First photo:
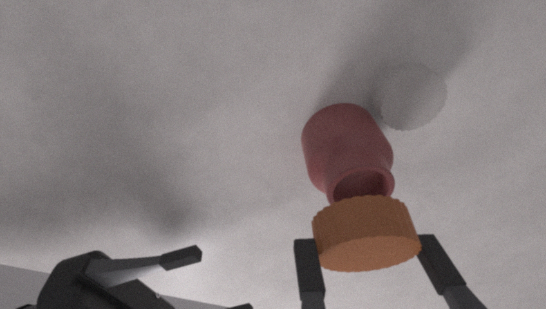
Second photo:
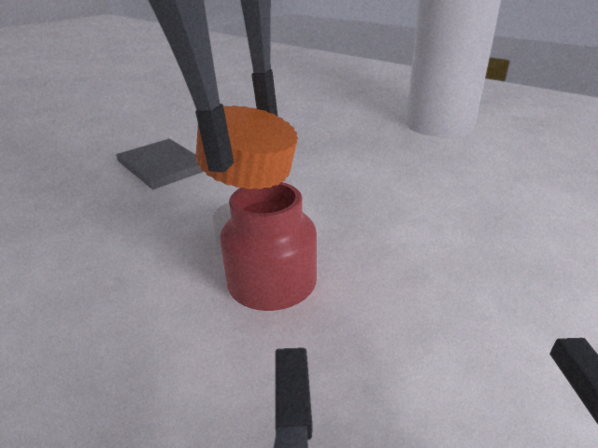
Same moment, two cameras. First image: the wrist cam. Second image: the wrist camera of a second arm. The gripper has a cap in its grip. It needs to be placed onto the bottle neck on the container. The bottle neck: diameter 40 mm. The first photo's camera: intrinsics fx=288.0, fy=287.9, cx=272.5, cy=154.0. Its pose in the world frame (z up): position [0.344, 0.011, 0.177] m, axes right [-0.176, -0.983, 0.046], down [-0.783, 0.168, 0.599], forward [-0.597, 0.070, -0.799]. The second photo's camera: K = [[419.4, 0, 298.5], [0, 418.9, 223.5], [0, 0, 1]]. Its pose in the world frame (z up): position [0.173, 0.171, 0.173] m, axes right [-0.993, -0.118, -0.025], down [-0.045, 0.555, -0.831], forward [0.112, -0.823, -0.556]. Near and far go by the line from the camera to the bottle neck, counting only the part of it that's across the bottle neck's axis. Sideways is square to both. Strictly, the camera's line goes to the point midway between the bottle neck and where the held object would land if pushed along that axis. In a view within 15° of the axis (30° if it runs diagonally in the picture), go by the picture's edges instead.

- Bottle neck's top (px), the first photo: [360, 191]
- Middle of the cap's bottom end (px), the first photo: [358, 219]
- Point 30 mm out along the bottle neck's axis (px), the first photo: [378, 233]
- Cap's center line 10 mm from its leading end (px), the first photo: [362, 238]
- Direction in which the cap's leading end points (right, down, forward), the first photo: [-0.04, -0.78, 0.63]
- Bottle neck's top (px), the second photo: [265, 197]
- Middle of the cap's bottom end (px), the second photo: [244, 161]
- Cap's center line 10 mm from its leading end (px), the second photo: [246, 144]
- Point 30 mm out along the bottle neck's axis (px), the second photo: [261, 146]
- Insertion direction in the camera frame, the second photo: [0.02, 0.83, 0.56]
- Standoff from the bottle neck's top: 25.1 mm
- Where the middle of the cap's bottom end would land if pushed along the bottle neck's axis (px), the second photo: [248, 204]
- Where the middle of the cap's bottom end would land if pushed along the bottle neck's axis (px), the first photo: [345, 184]
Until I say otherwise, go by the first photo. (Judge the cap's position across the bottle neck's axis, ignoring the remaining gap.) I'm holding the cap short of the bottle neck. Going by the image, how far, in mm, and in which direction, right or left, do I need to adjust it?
6.6 mm, right
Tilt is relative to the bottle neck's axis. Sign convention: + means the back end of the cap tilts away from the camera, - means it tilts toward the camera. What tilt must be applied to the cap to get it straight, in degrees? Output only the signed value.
-13
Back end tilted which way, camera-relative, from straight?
Away from the camera.
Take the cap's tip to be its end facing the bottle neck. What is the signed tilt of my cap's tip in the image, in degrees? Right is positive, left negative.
6°
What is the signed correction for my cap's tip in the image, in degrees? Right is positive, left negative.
-6°
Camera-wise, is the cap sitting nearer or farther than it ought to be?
nearer
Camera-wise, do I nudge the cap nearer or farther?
farther
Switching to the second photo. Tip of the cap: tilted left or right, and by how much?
Left by 13°
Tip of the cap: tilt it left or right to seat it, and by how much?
Right by 13°
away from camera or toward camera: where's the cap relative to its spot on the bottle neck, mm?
toward camera, 6.5 mm
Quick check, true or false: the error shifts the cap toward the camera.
True
